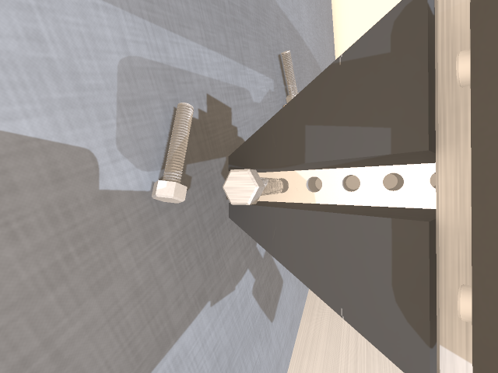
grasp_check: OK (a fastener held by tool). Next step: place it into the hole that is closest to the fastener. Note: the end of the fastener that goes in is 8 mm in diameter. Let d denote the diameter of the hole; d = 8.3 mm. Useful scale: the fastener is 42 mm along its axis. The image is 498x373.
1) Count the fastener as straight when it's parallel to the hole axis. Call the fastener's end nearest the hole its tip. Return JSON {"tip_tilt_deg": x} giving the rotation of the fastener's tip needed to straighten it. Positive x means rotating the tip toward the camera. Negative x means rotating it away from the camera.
{"tip_tilt_deg": 2.1}
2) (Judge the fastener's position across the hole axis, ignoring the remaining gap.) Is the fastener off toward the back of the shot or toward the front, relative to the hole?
Toward the front
